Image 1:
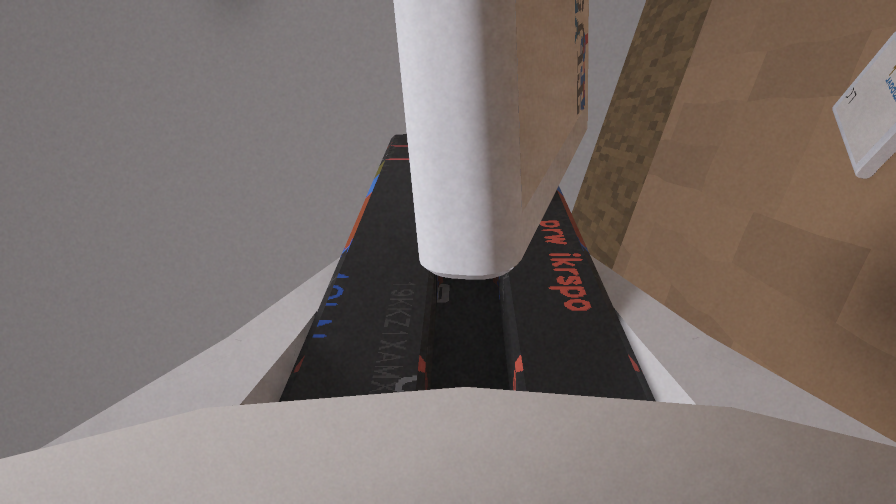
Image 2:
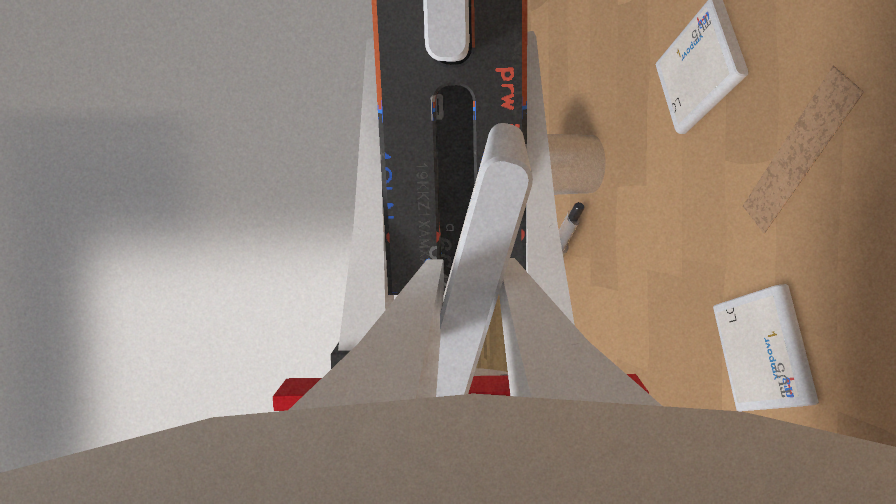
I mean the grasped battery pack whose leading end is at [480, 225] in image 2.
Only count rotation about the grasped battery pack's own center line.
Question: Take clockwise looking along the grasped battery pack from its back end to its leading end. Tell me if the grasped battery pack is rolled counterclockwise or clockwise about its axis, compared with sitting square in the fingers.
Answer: Clockwise
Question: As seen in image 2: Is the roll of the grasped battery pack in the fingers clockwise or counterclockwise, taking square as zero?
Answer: Clockwise
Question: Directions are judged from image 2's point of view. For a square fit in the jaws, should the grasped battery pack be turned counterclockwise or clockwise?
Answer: Counterclockwise
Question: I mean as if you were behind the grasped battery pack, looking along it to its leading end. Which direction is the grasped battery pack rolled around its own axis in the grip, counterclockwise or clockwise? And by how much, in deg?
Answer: 16° clockwise
